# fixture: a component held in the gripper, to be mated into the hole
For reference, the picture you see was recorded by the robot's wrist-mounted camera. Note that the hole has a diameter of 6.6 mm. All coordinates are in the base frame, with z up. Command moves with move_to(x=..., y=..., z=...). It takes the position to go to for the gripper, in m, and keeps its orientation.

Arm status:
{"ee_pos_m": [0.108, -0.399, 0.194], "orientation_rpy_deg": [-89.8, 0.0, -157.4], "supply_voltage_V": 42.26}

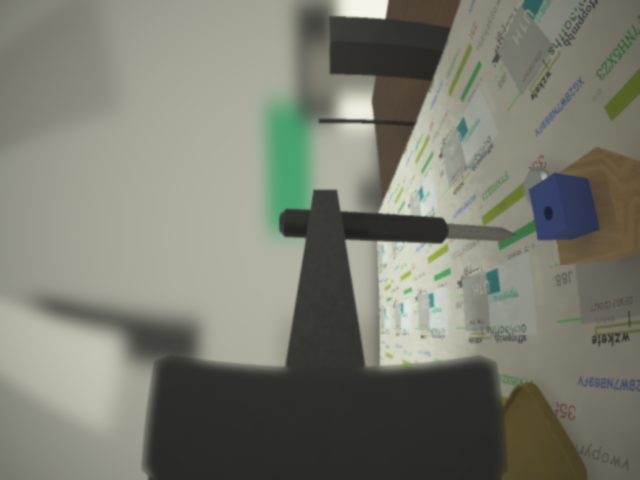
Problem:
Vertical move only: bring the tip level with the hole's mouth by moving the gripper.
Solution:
move_to(x=0.108, y=-0.399, z=0.170)

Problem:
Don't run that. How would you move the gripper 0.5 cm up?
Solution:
move_to(x=0.108, y=-0.399, z=0.199)
